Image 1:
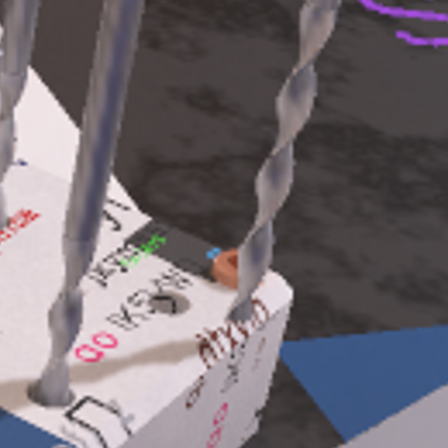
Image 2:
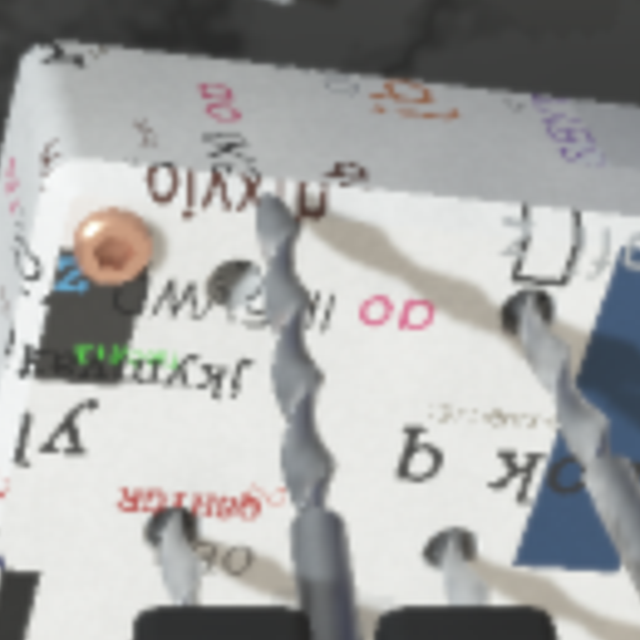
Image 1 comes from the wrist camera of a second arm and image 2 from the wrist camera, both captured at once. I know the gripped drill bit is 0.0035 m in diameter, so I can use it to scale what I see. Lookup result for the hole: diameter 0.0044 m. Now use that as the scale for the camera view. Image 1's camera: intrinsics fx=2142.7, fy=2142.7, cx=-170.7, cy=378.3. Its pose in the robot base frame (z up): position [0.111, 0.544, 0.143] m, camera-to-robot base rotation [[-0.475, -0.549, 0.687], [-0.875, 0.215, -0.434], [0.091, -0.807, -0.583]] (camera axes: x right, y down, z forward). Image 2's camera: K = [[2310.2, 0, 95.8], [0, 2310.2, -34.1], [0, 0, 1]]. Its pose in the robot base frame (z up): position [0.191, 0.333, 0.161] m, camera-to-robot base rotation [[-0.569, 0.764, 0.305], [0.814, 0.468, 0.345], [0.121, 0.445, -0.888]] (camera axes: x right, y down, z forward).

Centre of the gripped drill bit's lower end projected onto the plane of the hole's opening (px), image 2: [270, 191]
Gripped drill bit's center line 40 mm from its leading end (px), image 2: [326, 595]
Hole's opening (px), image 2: [237, 286]
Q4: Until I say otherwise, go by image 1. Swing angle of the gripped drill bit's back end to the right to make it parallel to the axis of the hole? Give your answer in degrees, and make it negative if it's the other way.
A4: -1
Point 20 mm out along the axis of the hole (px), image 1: [203, 138]
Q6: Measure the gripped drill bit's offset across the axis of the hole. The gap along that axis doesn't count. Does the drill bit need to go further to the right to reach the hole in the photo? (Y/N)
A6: N
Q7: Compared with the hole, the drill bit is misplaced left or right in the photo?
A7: Right
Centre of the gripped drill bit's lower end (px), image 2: [276, 208]
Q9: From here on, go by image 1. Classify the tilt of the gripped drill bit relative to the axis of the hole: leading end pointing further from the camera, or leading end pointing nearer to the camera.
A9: Nearer
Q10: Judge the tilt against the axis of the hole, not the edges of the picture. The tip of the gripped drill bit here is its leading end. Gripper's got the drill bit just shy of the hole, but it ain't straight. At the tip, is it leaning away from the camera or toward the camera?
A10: Toward
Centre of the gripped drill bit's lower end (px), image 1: [238, 318]
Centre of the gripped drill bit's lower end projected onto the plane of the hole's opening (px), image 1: [233, 336]
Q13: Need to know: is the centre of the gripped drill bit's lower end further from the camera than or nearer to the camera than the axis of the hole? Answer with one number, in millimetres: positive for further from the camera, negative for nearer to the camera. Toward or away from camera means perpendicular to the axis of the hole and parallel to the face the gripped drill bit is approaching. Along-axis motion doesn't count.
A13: -3.8
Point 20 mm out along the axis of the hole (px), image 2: [289, 456]
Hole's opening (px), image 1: [167, 301]
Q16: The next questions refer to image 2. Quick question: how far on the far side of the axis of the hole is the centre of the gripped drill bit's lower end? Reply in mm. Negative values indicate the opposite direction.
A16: -7.1
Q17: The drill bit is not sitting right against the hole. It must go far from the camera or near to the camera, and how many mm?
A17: Far from the camera, by 7.1 mm.
